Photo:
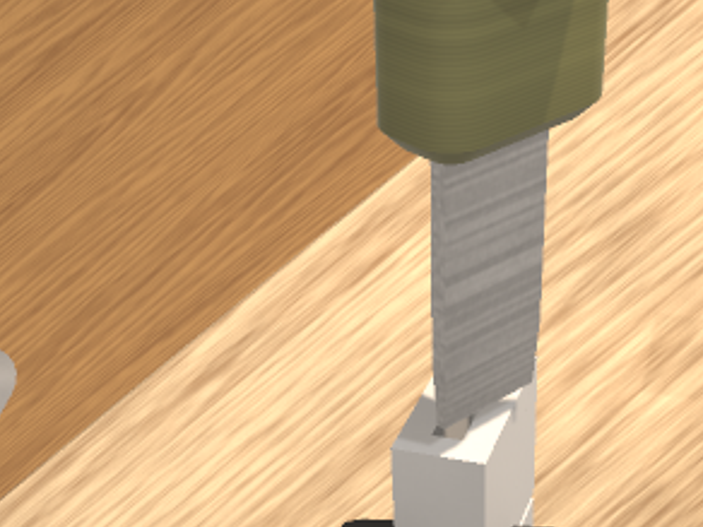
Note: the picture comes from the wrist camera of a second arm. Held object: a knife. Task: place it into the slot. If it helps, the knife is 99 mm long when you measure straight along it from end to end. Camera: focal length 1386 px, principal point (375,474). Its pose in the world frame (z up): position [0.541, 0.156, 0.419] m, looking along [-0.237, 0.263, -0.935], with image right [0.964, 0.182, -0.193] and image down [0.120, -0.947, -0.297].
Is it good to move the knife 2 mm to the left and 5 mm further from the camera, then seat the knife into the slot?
No. Turn the knife 29.4 degrees anticlockwise, as seen from its tail end. Then make that move, and guide it straight in.
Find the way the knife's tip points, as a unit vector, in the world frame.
[-0.01, -0.60, -0.80]
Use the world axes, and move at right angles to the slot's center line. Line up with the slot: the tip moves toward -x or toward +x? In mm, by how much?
-x, 3 mm
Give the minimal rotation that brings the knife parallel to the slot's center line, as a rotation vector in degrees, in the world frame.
[0, -1, 0]
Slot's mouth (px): (467,400)
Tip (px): (485,403)
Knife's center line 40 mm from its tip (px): (492,45)
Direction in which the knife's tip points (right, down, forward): [0.03, 0.80, 0.59]
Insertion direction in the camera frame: [0.05, 0.80, 0.59]
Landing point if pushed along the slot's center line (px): (485,422)
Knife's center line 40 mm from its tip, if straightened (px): (486,45)
